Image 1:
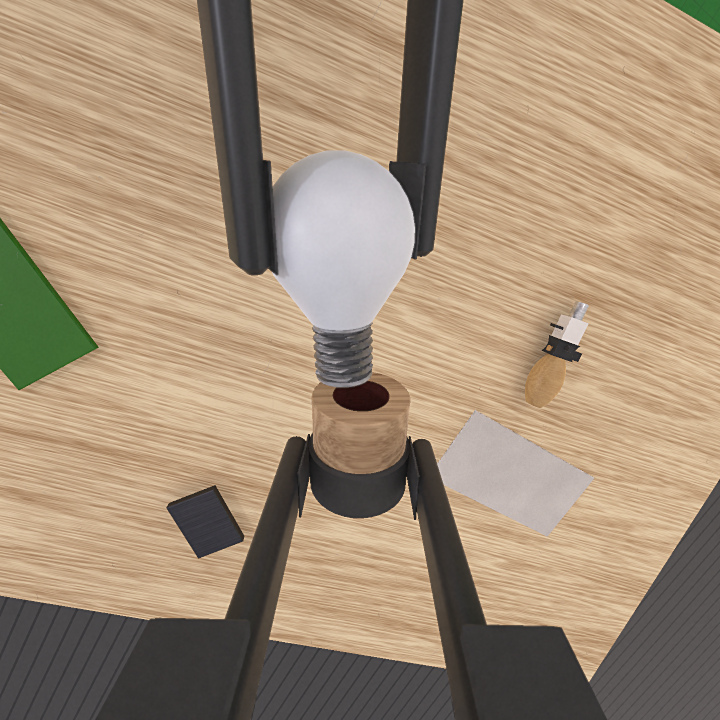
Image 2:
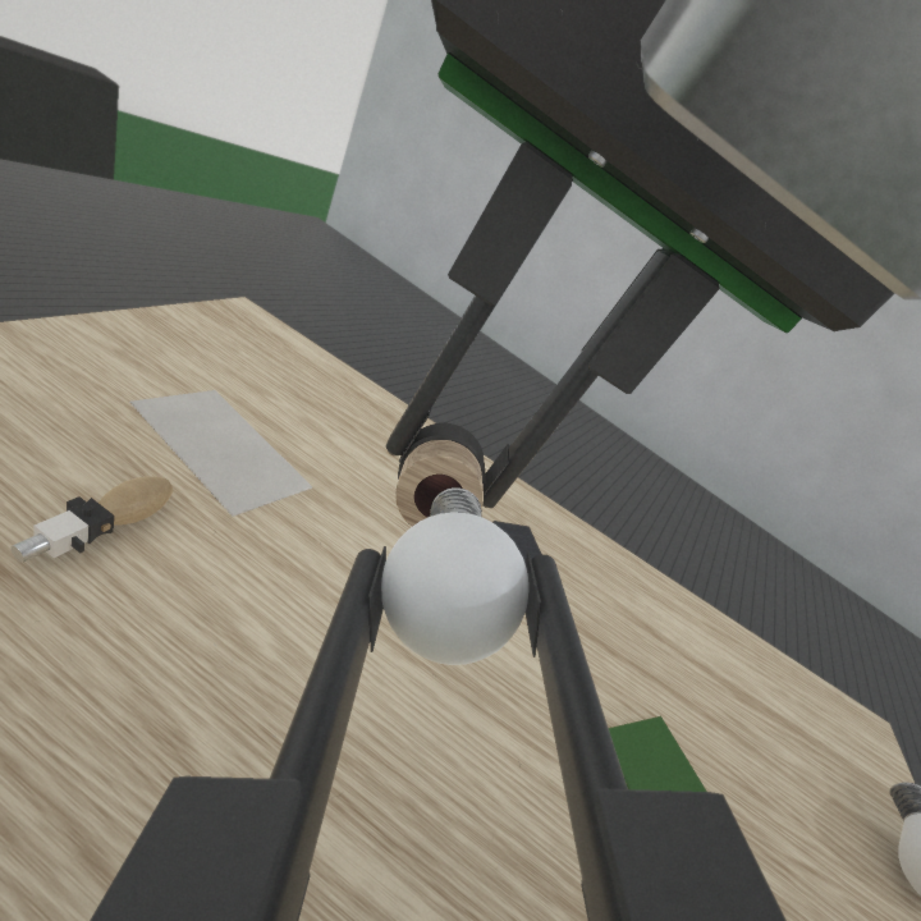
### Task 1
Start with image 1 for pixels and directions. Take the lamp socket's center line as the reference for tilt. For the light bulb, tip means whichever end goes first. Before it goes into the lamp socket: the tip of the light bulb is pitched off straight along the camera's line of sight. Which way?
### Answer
Toward the lens
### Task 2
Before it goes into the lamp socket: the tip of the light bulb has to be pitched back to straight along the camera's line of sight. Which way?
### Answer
Away from the lens
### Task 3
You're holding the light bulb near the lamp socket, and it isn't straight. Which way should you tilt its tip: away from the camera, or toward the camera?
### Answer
away
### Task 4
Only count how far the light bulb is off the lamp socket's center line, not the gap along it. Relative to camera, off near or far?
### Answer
Near
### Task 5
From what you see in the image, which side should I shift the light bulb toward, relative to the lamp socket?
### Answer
The right
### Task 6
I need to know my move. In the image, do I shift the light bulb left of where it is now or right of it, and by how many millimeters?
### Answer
Right of it, 5.2 mm
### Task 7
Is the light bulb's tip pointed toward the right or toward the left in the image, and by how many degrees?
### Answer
Toward the right, 3°
